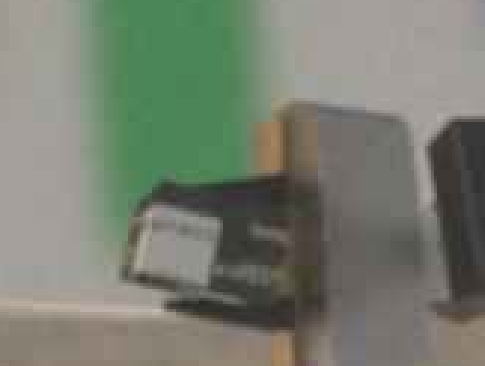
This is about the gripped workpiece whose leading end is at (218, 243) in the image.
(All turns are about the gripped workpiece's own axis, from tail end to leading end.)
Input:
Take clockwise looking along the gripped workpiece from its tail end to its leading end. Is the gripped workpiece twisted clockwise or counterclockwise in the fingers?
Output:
Counterclockwise
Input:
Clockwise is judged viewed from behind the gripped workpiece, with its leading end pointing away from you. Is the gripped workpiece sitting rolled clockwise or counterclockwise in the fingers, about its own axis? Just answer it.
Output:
Counterclockwise
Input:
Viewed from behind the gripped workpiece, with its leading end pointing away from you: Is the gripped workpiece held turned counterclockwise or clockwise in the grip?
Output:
Counterclockwise
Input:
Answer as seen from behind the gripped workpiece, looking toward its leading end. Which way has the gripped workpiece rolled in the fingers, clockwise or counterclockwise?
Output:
Counterclockwise
